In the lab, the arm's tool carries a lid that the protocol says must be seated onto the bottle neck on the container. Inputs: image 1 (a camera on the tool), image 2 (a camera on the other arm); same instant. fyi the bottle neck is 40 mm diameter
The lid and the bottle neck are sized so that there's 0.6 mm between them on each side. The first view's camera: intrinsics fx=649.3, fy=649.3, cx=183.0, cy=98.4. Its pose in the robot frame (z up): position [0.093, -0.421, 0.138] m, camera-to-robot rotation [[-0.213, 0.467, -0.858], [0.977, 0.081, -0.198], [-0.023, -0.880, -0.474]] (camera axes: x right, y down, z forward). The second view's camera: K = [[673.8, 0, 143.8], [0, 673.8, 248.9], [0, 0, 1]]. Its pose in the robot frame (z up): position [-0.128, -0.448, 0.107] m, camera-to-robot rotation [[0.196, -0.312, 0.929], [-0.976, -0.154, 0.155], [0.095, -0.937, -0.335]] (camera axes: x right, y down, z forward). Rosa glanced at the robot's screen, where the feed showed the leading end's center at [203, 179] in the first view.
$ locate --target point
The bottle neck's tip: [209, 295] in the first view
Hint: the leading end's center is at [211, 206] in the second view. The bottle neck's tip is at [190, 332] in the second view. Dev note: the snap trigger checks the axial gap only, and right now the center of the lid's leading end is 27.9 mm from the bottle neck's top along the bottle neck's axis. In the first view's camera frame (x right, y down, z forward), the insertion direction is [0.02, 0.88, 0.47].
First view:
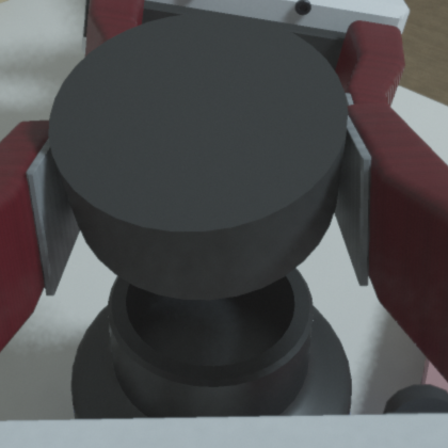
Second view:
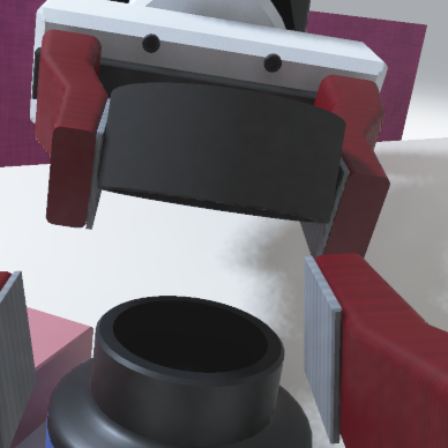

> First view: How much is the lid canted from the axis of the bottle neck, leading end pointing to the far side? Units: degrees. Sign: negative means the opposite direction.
17
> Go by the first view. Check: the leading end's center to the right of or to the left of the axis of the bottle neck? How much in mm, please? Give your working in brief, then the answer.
Leading end at [203, 179], bottle neck at [209, 295]
Gap along the axis ≈ 27.9 mm
Pushed straight on, it lands at [204, 297]
Its miss has a component of 5.0 px left
Scale that way ≈ 5.13 px/mm
Offset = 5.0 / 5.13 = 1.0 mm
Answer: Left, 1.0 mm
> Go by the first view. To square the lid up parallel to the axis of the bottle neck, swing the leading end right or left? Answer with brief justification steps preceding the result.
Leading end at [203, 179]
10 mm back along its center line: [199, 141]
If it were straight, that would be at [203, 130]
The difference has a component of 3.5 px left
At about 6.05 px/mm, that's 3.5 / 6.05 = 0.6 mm
Its top leans asin(0.6 / 10) = 3° that way, so its leading end points right
Answer: Left
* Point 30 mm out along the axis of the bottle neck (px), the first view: [209, 168]
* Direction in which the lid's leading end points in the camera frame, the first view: [0.09, 0.70, 0.71]
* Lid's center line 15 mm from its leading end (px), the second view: [223, 130]
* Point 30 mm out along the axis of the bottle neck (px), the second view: [208, 195]
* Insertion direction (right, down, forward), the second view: [-0.09, 0.94, 0.34]
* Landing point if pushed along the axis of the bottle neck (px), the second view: [194, 332]
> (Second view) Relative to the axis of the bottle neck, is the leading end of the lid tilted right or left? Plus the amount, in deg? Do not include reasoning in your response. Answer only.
Left, 1°
